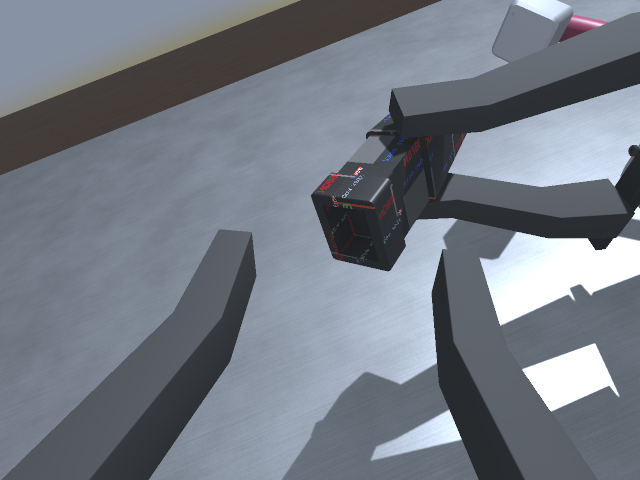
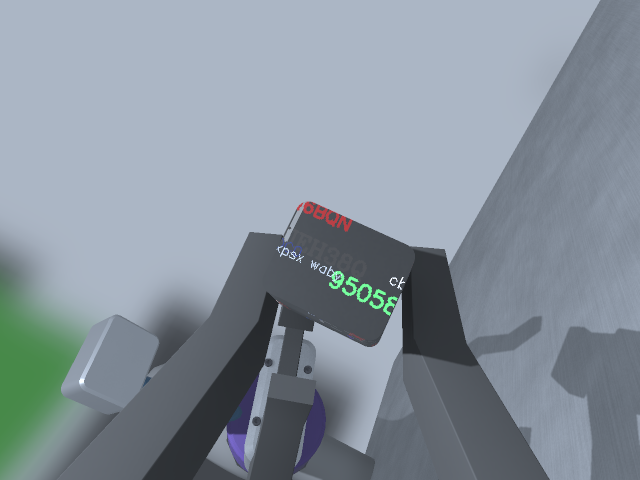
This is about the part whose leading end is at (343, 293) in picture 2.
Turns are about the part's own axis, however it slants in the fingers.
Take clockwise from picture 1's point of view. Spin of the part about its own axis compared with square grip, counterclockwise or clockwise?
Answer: counterclockwise

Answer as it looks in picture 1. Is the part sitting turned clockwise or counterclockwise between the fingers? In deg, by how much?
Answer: counterclockwise, 20°

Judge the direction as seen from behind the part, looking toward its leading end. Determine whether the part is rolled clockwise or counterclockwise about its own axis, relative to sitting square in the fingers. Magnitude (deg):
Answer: clockwise, 20°

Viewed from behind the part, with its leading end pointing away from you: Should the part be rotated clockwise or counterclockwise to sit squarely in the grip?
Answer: counterclockwise
